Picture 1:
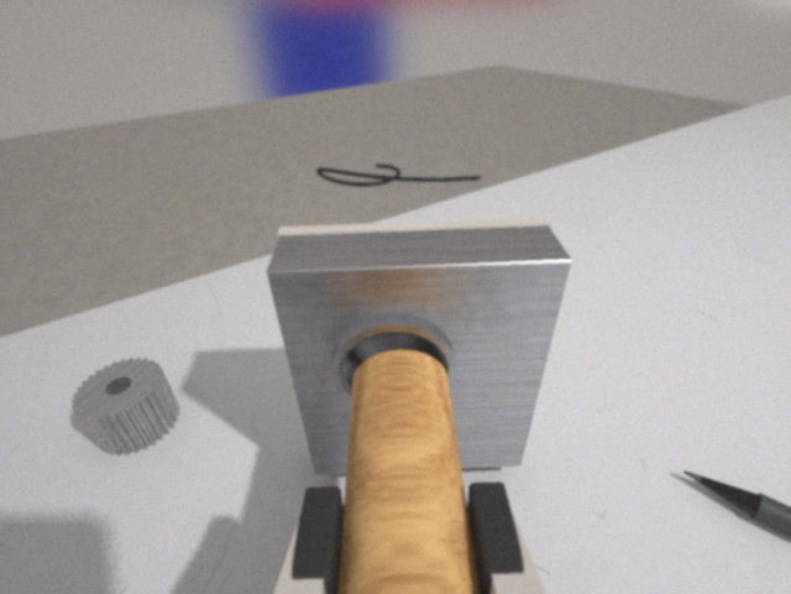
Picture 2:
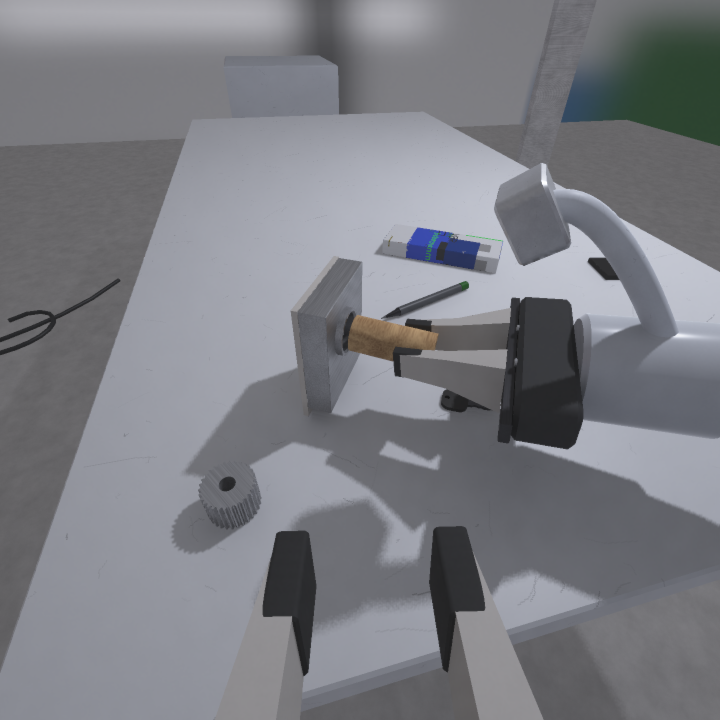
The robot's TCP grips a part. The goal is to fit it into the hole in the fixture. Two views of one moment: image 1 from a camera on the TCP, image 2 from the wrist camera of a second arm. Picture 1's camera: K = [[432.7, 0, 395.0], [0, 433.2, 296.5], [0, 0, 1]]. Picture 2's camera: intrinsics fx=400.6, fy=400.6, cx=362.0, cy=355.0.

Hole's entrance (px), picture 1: (393, 373)
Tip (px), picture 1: (400, 383)
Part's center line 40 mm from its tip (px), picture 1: (406, 545)
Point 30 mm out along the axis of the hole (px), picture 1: (397, 477)
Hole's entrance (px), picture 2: (349, 332)
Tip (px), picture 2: (353, 332)
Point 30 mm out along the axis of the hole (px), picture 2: (392, 340)
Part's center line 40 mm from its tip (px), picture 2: (410, 346)
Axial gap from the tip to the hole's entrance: 2.4 mm
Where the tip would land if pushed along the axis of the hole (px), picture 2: (350, 332)
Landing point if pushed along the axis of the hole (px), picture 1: (399, 376)
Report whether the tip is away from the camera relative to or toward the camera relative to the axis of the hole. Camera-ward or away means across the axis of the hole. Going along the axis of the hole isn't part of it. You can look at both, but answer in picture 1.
Away
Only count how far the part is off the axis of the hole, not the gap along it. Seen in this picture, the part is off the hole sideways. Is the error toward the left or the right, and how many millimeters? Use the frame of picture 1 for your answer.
Toward the right, 1.6 mm
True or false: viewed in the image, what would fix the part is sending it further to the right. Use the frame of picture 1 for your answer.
False
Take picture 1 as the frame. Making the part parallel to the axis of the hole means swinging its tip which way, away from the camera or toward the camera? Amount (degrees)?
Away, 2°
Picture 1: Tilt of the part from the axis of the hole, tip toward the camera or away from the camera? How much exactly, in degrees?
Toward, 2°
